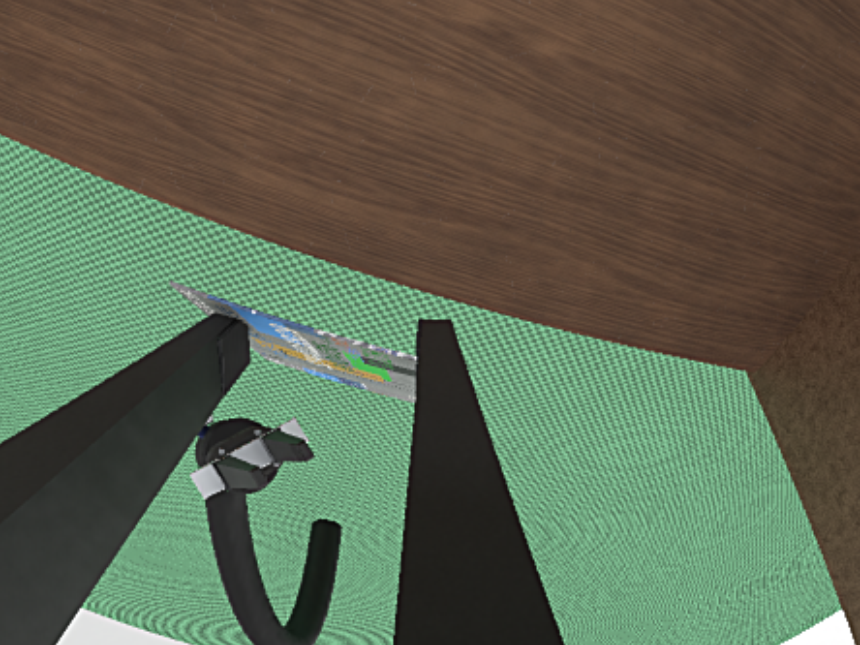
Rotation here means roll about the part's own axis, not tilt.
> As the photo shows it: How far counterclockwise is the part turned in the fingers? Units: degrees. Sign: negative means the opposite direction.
-14
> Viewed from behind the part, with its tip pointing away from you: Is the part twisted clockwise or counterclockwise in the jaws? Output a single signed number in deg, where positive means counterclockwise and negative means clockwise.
-14
